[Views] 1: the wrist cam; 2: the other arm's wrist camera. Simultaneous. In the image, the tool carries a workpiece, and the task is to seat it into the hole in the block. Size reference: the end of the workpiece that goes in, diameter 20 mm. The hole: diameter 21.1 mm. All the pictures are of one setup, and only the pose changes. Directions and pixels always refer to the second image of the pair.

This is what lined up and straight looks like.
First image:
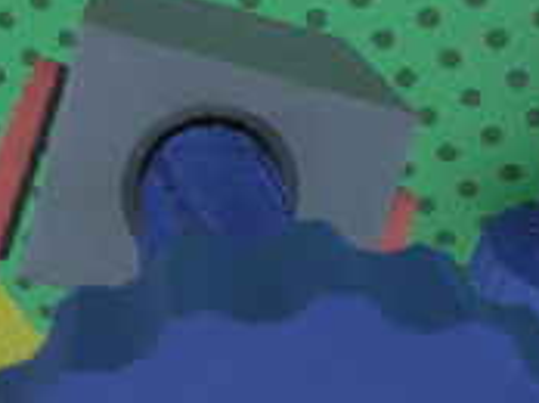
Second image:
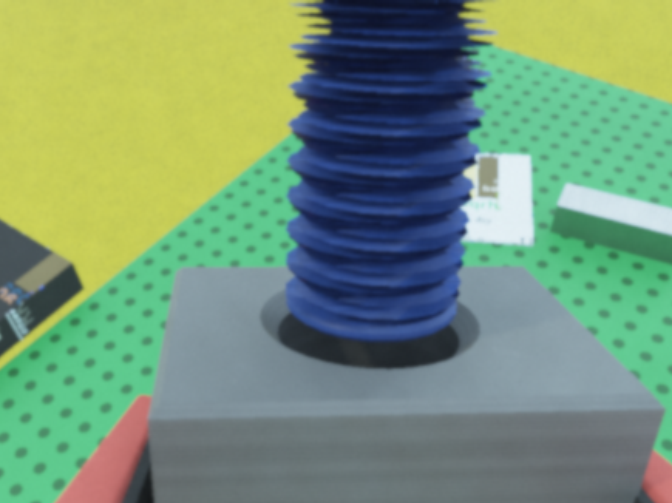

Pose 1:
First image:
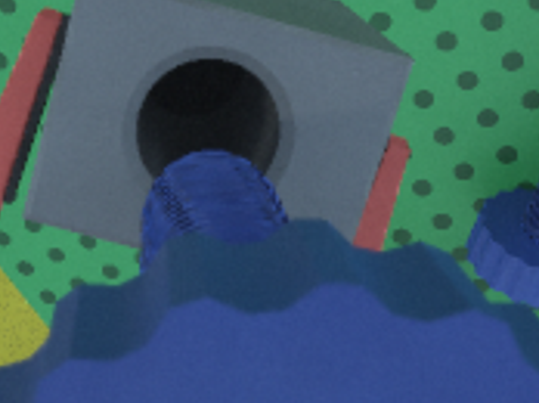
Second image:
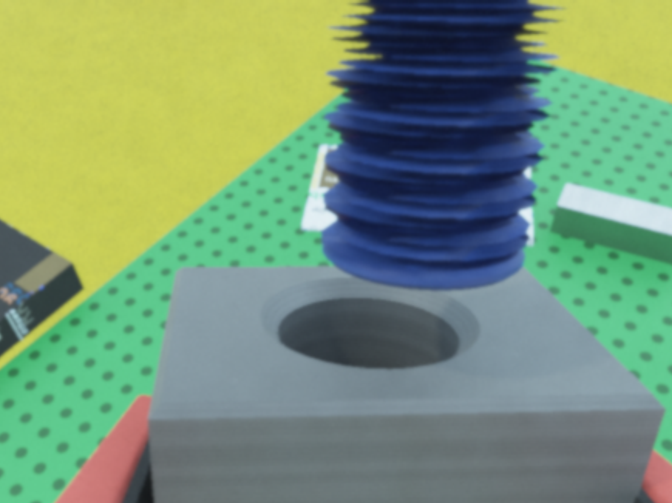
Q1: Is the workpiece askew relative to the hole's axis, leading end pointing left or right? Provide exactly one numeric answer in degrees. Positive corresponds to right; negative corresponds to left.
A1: 0.7

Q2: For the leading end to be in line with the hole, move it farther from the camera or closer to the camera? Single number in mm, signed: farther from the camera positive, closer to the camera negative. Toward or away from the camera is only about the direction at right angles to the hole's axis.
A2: 8.6
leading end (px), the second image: (420, 257)
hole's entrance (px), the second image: (369, 317)

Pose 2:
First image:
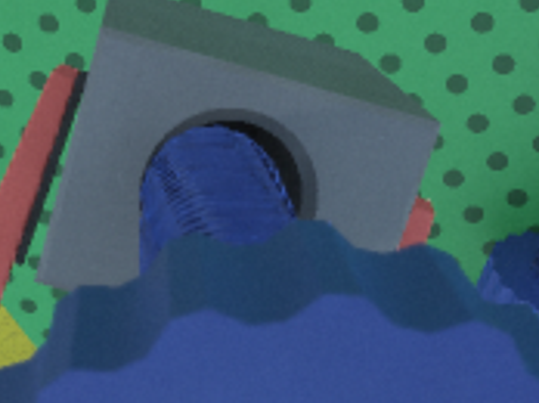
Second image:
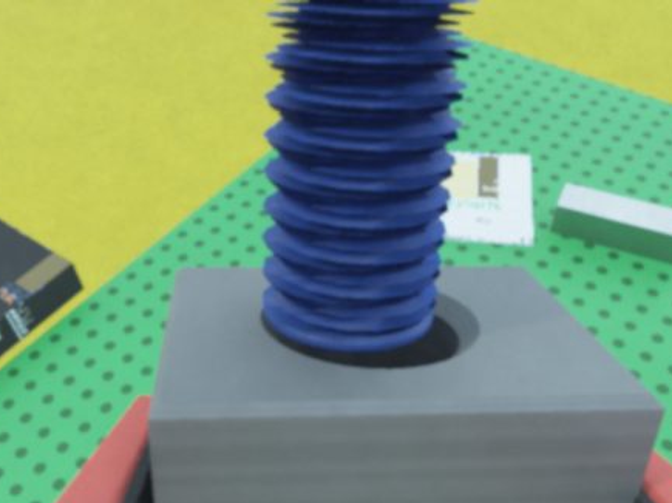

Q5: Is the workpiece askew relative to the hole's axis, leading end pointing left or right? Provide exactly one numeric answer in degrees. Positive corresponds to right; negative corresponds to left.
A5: -0.6

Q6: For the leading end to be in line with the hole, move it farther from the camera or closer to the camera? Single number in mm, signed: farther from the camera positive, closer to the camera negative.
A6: 0.7
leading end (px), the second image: (347, 315)
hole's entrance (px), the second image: (369, 317)

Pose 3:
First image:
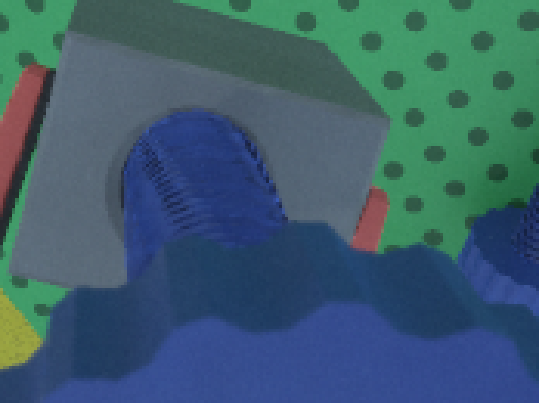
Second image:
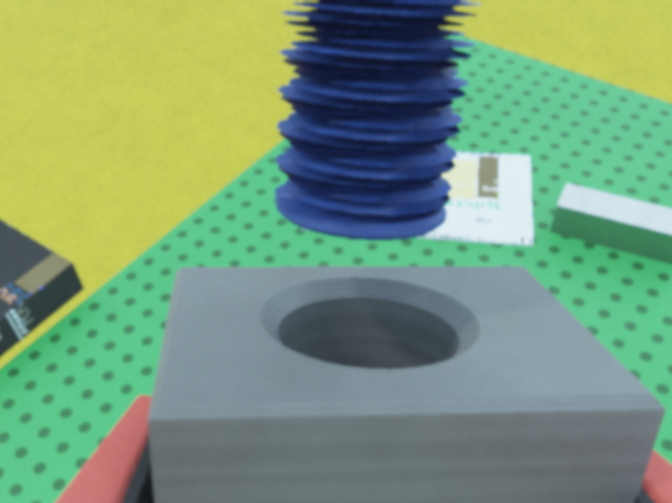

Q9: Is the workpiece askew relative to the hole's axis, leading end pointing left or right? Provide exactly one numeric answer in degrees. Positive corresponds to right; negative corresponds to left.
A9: -1.6

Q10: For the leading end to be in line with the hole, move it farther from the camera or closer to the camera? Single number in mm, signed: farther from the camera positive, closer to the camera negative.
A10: -4.0
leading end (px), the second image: (360, 214)
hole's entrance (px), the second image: (369, 317)
